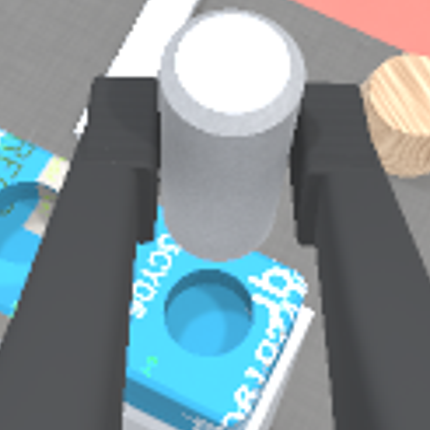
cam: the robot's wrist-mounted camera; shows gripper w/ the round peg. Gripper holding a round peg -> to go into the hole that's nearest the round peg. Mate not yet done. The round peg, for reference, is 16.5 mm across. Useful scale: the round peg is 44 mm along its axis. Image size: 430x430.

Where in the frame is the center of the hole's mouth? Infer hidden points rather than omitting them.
(209,311)

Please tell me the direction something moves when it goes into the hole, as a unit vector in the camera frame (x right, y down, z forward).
[-0.10, 0.46, 0.88]

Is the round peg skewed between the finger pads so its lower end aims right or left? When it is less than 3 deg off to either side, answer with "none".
none

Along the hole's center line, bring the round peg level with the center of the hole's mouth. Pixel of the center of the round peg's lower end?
(209,311)

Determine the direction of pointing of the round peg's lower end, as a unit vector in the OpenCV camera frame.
[-0.10, 0.46, 0.88]

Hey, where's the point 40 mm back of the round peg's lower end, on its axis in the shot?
(231,80)

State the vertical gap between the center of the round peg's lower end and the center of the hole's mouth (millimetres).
48 mm

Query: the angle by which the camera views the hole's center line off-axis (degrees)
17.2 deg

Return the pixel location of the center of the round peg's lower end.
(218,212)

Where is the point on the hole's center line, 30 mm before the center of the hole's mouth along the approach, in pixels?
(214,256)

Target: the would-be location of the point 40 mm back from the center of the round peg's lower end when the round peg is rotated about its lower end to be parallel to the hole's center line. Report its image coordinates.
(232,79)

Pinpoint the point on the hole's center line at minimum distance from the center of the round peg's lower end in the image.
(218,213)

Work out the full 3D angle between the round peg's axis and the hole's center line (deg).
0.2 deg
